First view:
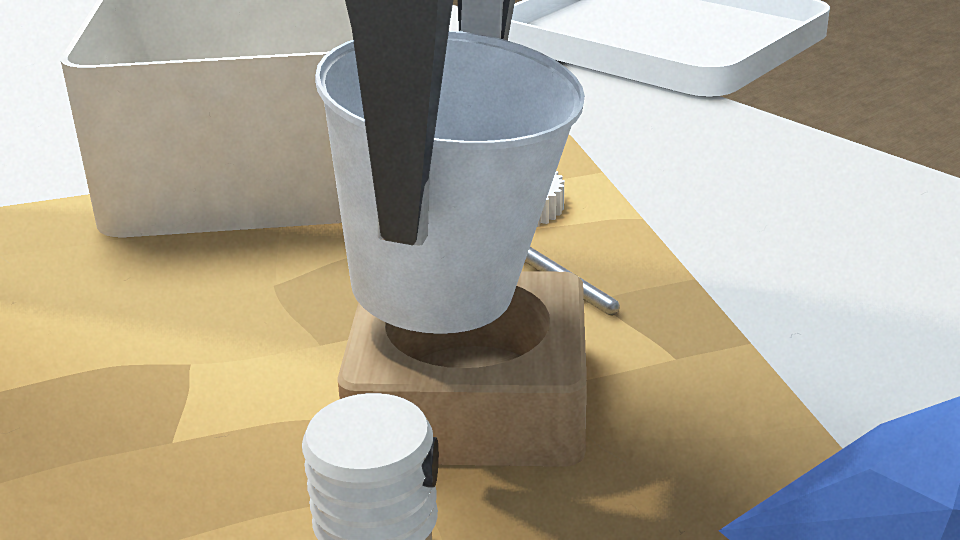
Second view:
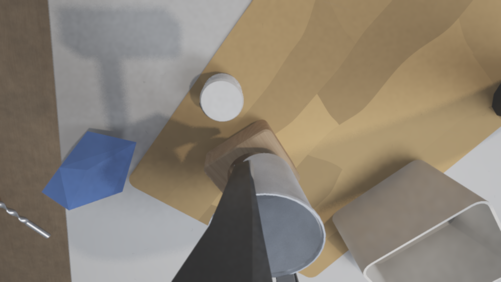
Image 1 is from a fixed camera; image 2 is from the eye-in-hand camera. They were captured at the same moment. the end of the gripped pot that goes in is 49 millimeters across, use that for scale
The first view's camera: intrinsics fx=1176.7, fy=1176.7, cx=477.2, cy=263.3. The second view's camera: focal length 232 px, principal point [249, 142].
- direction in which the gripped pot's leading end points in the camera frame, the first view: [-0.10, 0.84, 0.54]
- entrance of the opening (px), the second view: [254, 176]
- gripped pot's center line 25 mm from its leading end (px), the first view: [438, 214]
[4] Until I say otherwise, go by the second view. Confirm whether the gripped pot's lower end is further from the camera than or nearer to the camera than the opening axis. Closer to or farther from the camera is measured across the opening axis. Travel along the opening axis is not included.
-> nearer
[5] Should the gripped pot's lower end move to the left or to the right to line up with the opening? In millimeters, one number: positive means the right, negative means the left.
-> -8.6
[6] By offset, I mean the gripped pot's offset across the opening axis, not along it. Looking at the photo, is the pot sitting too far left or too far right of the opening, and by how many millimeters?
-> Too far right, 8.6 mm
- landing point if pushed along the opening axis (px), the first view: [434, 324]
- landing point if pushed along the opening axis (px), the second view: [262, 169]
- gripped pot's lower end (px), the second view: [264, 177]
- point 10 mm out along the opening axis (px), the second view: [255, 182]
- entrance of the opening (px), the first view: [467, 320]
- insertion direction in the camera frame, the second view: [-0.08, -0.41, 0.91]
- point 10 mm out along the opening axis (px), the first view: [466, 292]
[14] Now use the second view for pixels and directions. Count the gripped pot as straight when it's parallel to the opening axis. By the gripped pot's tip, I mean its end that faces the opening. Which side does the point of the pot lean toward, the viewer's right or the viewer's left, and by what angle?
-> The viewer's right, 7.8°
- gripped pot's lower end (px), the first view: [432, 285]
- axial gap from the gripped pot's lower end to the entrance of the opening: 14.1 mm
